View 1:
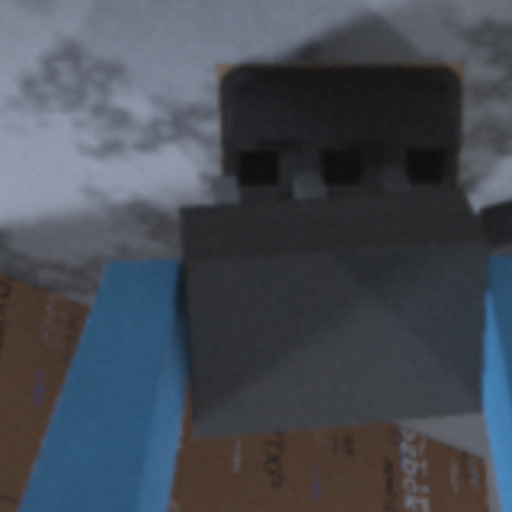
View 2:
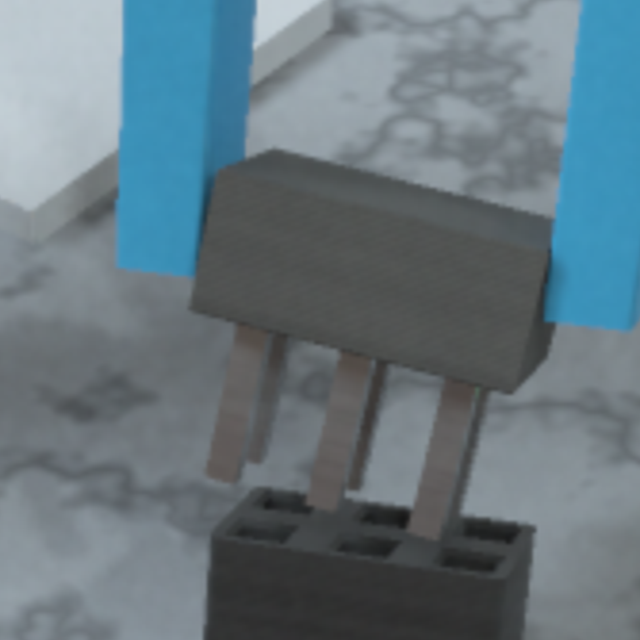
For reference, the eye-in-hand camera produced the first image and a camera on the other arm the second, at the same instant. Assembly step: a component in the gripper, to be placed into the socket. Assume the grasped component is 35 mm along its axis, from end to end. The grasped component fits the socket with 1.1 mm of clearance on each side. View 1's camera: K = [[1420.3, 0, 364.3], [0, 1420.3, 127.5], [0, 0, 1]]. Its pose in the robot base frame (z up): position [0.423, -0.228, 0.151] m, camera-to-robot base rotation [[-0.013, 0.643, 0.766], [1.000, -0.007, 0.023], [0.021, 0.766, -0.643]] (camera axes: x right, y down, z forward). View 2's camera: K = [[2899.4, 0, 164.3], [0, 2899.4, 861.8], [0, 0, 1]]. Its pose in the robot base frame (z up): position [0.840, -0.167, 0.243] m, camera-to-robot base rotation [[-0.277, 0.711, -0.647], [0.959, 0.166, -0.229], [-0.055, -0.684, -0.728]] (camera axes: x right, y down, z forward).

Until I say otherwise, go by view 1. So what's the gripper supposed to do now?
Tilt the component's back end 7 degrees left and 4 degrees farther from the camera, pivoting on its leading end. Move the component 5.1 mm right. Then push it straight in.
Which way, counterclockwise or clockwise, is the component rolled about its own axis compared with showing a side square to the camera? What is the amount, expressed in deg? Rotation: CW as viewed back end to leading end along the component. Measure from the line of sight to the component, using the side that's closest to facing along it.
clockwise, 12 degrees
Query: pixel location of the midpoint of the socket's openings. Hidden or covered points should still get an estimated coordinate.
(342, 205)
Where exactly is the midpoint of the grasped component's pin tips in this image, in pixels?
(307, 219)
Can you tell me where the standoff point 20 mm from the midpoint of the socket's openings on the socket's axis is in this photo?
(343, 278)
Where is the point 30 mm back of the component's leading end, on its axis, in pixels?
(335, 323)
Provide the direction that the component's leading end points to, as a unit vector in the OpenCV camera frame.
[-0.15, -0.38, 0.91]
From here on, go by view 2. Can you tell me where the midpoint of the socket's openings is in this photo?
(375, 530)
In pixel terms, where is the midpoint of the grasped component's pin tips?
(334, 494)
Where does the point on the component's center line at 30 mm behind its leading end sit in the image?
(395, 237)
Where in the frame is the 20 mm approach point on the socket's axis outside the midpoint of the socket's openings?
(391, 360)
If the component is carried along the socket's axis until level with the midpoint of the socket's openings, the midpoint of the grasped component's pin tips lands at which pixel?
(332, 525)
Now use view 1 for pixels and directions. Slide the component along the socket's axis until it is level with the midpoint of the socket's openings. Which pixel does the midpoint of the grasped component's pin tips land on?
(308, 207)
